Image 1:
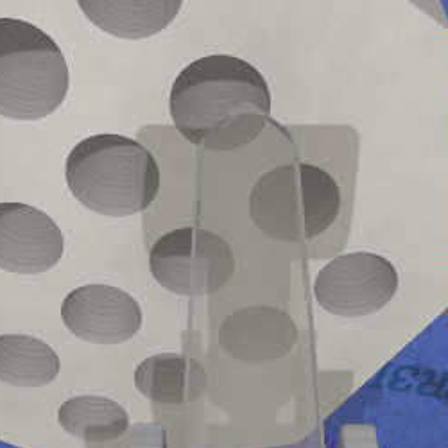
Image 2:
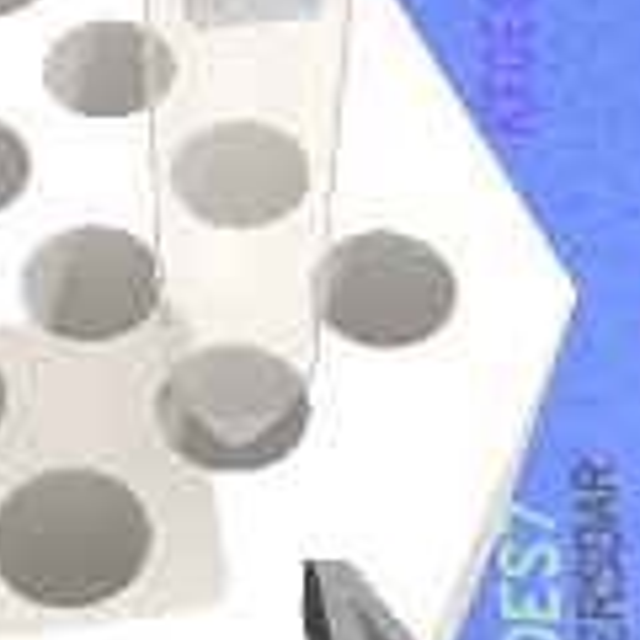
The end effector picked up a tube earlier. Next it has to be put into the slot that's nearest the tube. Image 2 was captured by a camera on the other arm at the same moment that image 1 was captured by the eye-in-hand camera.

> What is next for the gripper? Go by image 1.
Move the tube 6.5 mm left and 0.6 mm toward the camera. Then push it straight in.
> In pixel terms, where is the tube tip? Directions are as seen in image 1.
(246, 113)
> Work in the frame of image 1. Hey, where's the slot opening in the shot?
(220, 105)
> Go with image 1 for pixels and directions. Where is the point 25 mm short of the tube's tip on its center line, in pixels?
(247, 171)
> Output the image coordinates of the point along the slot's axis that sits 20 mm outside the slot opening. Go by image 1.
(219, 149)
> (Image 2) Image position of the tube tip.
(237, 430)
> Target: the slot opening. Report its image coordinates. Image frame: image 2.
(233, 406)
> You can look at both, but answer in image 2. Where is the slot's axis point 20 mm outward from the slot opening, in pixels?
(236, 333)
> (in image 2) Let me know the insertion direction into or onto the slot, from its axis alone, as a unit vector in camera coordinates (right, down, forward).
[0.02, 0.50, 0.86]
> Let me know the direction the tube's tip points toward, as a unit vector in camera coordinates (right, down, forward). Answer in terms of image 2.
[0.02, 0.51, 0.86]
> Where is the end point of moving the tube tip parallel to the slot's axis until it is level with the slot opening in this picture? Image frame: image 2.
(236, 440)
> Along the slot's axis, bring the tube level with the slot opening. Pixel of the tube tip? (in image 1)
(246, 106)
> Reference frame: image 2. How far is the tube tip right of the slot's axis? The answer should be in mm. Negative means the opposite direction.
0.7
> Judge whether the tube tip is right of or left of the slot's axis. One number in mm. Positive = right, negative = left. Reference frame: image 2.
0.7
